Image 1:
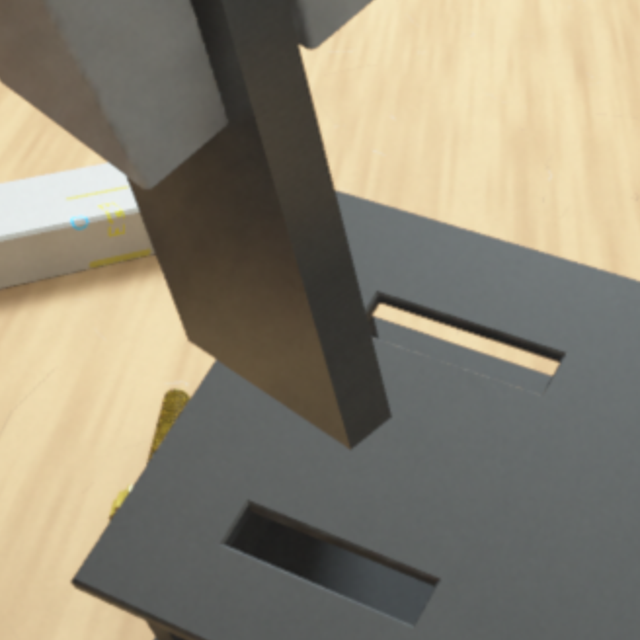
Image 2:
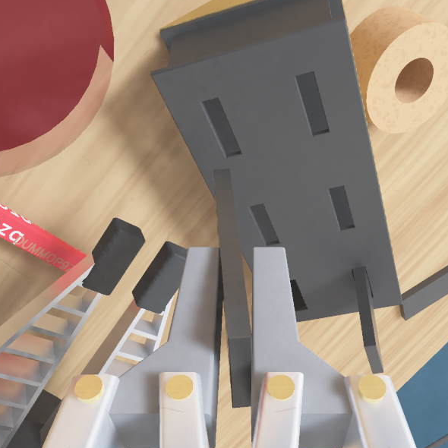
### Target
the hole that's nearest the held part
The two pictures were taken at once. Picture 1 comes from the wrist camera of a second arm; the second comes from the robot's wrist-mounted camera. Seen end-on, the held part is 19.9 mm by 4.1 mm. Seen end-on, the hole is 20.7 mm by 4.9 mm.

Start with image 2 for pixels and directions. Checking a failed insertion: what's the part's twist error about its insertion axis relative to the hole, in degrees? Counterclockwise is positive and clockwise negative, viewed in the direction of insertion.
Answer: -17°

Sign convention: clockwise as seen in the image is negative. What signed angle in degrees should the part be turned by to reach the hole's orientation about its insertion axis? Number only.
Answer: 17

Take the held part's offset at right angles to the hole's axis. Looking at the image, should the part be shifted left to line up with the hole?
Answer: Yes

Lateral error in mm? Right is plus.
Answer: 1.6 mm

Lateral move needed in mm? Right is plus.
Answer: -1.6 mm

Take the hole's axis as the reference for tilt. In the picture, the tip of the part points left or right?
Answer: left

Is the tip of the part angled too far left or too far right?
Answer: Too far left

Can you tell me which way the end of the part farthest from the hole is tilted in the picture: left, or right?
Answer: Right

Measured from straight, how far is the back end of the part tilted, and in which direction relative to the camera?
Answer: 11°, toward the camera

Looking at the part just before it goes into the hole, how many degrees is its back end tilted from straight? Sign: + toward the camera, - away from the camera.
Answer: +11°

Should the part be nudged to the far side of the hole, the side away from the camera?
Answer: No

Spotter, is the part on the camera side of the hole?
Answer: No

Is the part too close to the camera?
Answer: No.
